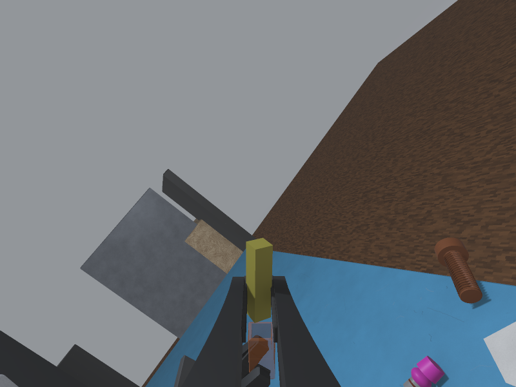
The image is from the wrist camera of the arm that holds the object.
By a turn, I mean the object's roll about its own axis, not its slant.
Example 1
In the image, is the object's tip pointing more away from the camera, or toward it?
Away
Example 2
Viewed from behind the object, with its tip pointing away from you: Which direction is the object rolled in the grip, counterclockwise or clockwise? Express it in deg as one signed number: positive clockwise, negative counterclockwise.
-28.7
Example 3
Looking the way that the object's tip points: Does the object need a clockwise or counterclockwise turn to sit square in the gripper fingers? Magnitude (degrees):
Clockwise, 28.7 deg
